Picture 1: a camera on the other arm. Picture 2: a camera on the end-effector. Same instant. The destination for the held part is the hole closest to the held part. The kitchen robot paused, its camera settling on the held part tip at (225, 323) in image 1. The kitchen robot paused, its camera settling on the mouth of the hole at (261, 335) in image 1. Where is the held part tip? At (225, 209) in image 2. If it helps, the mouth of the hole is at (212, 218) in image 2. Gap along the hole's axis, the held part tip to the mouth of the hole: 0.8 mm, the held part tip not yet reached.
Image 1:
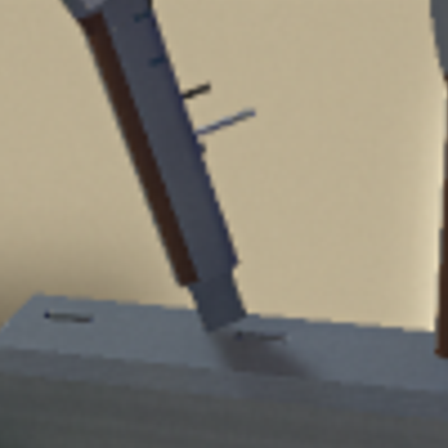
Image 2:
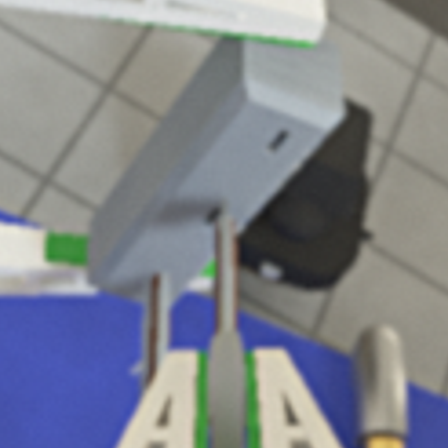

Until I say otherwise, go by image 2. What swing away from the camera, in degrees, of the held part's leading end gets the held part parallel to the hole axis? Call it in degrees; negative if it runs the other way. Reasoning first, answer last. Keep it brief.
If it were straight, the held part would be seen about 52° from end-on
It's seen about 36° from end-on
Its rear end leans 52 - 36 = 16° nearer to the camera, so its leading end points further from the camera
Answer: -16
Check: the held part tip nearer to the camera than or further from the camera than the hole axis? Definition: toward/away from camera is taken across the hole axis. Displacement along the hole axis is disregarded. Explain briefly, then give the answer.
Image 2: leading end at (225, 209), hole at (212, 218)
Image 1: leading end at (225, 323), hole at (261, 335)
Let g be the gap along the axis, d the offset away from image 2's camera, and s the offset to the right in image 2
s ≈ 2.1 mm
In image 2 it looks -1.3 mm out along the axis: 0.79 g + 0.61 d = -1.3
In image 1 it looks -3.5 mm across the axis (right is positive): 0.97 d - 0.23 s = -3.5
Solving: g = 0.8 mm, d = -3.1 mm
Answer: Nearer
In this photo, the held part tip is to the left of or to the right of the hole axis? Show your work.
Leading end at (225, 209), hole at (212, 218)
Gap along the axis ≈ 0.8 mm
Pushed straight in, it lands at (225, 205)
Its miss has a component of 13.4 px to the right
Scale that way ≈ 6.3 px/mm
Offset = 13.4 / 6.3 = 2.1 mm
Answer: Right
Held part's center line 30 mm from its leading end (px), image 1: (123, 36)
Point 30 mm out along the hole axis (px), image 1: (255, 28)
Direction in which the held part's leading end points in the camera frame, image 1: [0.28, 0.79, 0.54]
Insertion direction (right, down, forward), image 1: [0.01, 0.86, 0.50]
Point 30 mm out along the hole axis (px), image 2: (211, 382)
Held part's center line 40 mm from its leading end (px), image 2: (227, 391)
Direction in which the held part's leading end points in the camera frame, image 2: [0.00, -0.70, 0.71]
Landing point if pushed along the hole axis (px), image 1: (226, 330)
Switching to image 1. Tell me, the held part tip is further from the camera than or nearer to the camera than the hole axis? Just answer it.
Further
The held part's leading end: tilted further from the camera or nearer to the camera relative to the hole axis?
Further
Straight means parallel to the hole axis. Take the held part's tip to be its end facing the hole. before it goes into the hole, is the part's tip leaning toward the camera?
no
